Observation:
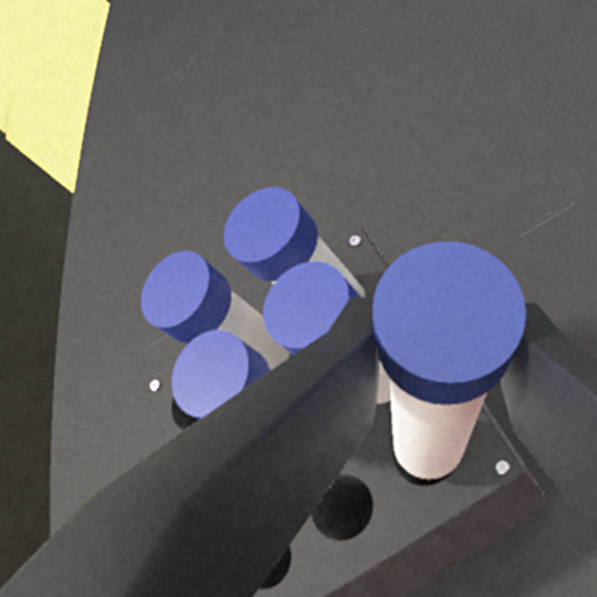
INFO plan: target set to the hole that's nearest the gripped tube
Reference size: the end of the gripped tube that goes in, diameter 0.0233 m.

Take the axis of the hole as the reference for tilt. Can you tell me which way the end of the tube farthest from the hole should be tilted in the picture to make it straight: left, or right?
Left
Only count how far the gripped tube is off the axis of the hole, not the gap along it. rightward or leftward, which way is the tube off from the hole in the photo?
rightward
